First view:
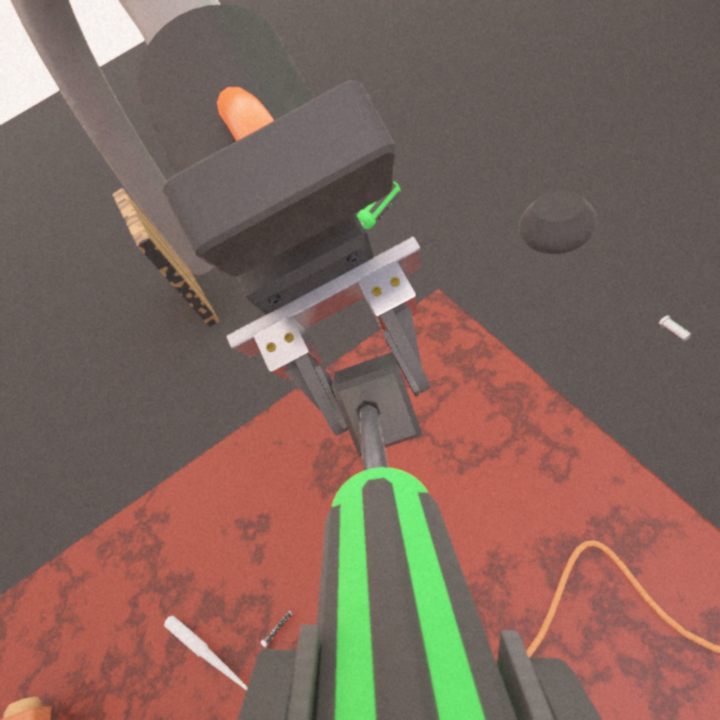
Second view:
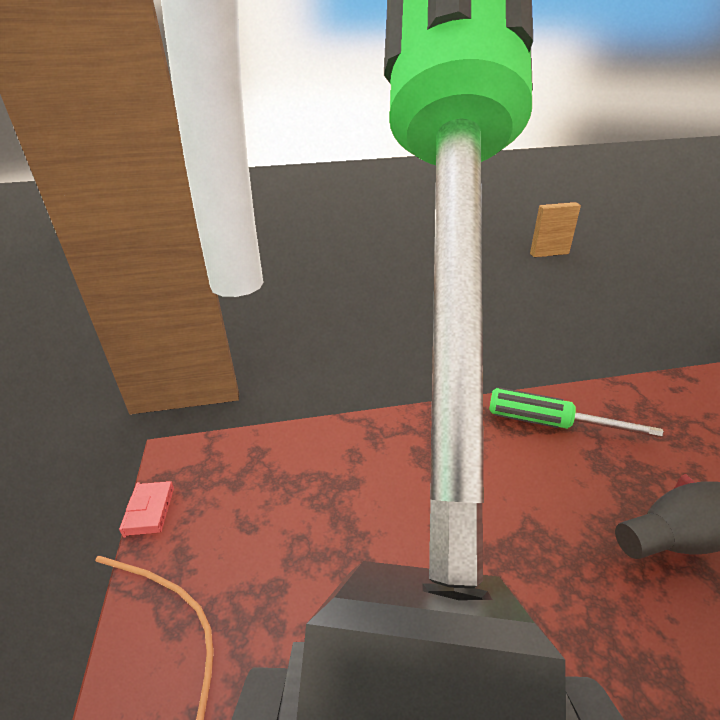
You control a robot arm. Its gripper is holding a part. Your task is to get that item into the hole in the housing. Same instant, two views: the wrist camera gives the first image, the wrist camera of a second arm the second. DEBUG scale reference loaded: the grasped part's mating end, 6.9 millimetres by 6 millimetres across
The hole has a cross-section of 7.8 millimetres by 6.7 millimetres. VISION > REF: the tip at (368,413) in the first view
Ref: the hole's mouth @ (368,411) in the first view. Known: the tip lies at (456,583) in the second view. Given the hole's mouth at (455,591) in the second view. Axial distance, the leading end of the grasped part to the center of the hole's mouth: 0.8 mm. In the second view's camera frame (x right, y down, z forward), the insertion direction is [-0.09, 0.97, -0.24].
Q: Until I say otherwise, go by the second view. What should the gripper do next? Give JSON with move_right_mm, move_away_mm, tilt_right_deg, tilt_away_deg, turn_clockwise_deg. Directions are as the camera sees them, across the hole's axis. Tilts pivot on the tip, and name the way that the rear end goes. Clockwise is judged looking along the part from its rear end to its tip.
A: {"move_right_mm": 0.0, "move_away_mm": -0.3, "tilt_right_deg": 2, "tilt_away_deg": 0, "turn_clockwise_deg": -19}
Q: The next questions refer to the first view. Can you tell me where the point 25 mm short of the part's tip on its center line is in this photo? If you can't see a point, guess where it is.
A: (371,439)
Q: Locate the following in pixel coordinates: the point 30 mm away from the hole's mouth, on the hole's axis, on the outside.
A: (369,444)
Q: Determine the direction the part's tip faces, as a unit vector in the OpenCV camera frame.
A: [-0.03, -0.21, 0.98]
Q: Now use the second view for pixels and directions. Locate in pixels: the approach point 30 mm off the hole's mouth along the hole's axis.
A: (464,359)
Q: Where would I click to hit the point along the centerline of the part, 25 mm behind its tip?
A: (457,388)
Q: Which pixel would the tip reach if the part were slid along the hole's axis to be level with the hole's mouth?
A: (455,590)
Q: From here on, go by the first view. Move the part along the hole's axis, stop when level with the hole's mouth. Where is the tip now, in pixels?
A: (368,412)
